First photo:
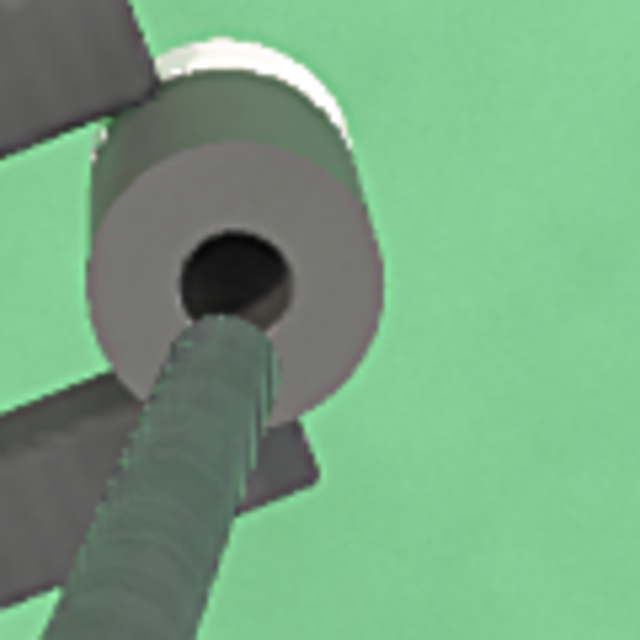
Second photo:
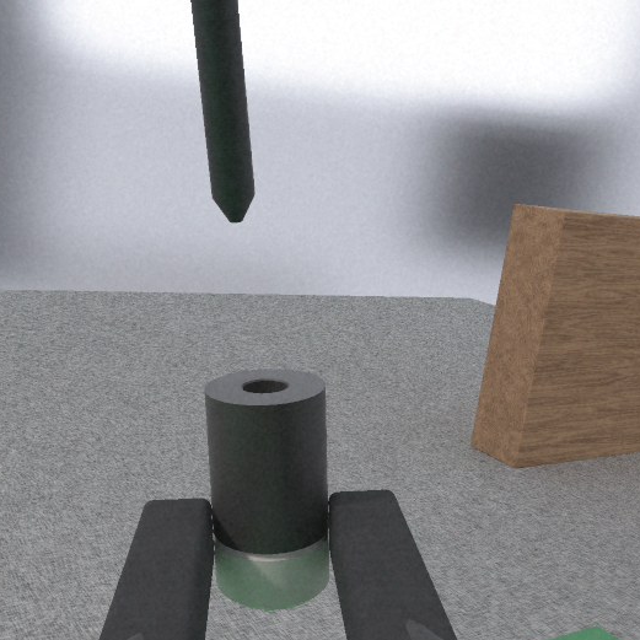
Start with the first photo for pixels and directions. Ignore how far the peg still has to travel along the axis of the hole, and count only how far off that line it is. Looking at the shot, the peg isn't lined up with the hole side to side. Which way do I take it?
Right
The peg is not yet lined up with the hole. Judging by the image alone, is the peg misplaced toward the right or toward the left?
Toward the left
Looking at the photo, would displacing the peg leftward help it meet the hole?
No
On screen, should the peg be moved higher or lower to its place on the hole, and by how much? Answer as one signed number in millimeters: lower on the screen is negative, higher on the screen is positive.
-2 mm
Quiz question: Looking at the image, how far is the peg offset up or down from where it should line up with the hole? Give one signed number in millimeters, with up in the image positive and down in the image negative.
+2 mm
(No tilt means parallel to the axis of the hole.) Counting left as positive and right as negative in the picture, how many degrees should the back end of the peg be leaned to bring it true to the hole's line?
-8°
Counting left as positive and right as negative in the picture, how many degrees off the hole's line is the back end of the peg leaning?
8°
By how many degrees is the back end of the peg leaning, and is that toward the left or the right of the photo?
8°, toward the left.
